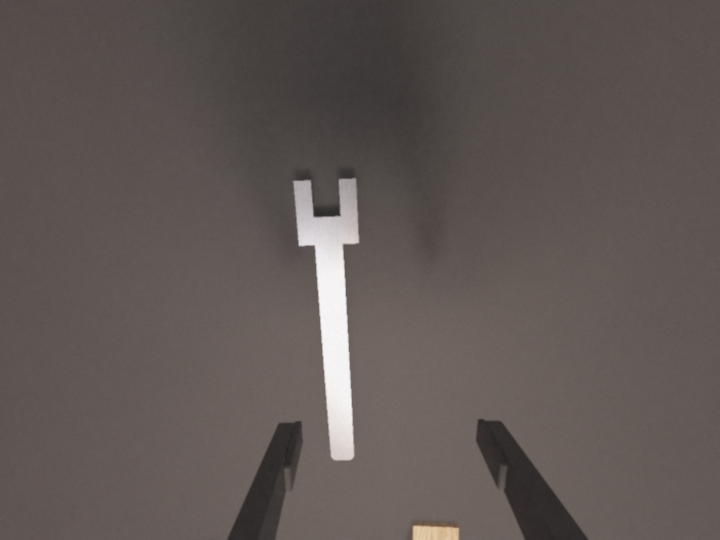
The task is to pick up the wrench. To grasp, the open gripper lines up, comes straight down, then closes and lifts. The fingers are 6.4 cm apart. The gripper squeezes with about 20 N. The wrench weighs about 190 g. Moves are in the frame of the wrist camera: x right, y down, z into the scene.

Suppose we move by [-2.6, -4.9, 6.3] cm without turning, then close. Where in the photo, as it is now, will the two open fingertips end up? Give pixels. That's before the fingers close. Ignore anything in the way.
[276, 288] and [390, 286]

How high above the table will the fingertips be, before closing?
0.6 cm

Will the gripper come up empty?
No

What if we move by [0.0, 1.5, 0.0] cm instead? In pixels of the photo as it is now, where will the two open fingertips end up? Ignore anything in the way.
[302, 473] and [476, 471]

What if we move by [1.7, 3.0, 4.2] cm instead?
[352, 449] and [481, 448]

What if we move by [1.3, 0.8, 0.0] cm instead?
[337, 453] and [511, 452]

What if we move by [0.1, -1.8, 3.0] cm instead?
[316, 361] and [455, 359]
